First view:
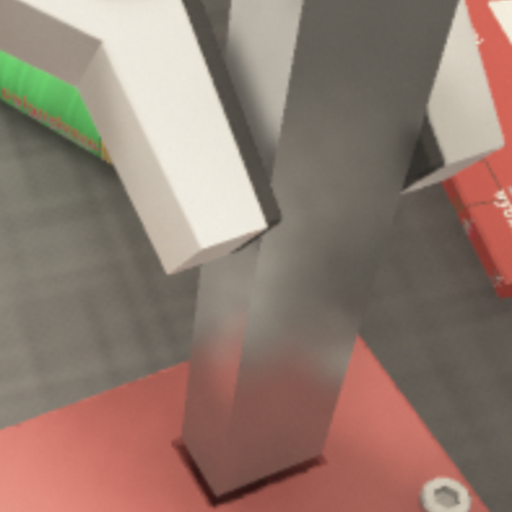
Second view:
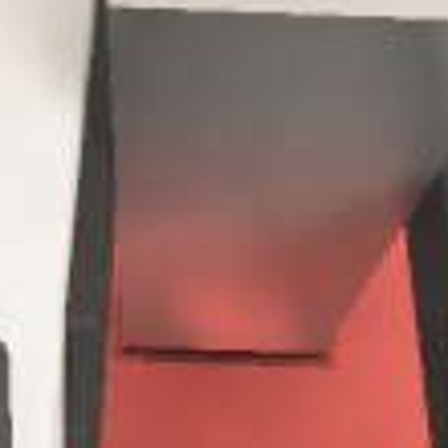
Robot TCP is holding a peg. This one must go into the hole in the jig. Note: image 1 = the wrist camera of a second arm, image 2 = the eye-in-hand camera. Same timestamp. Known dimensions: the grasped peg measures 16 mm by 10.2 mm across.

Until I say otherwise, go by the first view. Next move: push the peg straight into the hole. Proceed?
Yes. It's lined up and straight, so push it straight in.
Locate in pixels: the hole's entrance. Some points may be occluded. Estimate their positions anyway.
[248, 452]
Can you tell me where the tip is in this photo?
[250, 445]
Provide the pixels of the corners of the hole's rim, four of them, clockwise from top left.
[176, 443], [282, 402], [321, 461], [213, 505]
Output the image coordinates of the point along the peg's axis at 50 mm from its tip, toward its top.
[308, 171]
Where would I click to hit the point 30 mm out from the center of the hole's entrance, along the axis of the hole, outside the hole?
[277, 310]
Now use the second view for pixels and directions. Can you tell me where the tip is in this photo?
[224, 282]
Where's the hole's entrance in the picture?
[226, 284]
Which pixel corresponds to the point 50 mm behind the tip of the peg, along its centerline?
[262, 124]
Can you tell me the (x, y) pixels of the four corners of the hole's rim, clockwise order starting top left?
[130, 212], [326, 219], [326, 358], [123, 351]
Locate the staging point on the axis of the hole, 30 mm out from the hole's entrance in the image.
[247, 205]
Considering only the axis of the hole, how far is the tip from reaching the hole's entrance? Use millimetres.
1.4 mm
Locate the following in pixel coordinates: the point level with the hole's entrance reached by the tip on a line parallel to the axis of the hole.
[224, 285]
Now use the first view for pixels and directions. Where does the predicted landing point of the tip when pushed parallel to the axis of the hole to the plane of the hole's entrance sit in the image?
[249, 451]
